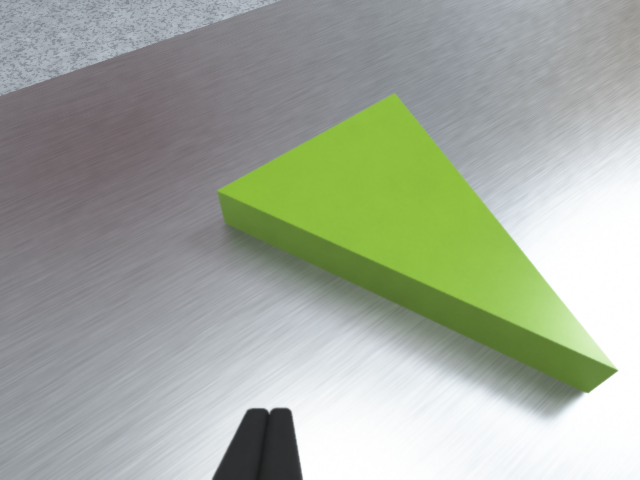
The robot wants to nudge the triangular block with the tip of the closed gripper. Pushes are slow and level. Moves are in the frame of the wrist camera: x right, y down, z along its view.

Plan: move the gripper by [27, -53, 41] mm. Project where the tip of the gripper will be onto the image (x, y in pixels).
[370, 204]

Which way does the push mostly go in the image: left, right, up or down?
up

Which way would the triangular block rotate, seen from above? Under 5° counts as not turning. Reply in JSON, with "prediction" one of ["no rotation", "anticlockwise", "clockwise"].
{"prediction": "clockwise"}

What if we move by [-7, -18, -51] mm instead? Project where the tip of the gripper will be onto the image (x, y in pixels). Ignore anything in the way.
[155, 450]
